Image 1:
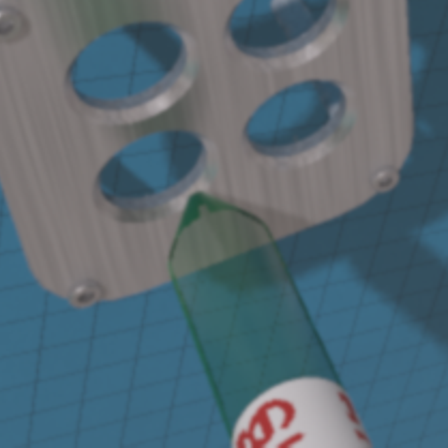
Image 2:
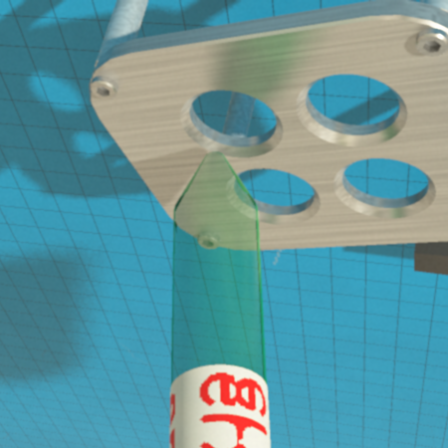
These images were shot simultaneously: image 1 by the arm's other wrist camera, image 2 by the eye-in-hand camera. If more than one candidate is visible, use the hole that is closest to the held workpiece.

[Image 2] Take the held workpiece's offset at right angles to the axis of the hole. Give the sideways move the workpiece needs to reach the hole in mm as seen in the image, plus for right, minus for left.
+1 mm

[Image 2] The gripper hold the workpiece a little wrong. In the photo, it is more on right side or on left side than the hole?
Left side

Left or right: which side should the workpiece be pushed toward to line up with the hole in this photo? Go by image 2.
right

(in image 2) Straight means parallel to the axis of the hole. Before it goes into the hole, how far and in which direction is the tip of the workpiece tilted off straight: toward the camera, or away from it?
10° away from the camera

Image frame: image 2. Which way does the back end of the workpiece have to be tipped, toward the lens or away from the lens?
Away from the lens

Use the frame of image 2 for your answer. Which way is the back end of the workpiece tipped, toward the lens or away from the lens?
Toward the lens

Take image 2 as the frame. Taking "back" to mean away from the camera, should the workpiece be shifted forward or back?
forward

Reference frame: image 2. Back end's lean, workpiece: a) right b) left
a

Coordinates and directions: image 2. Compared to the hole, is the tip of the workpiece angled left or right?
Left.
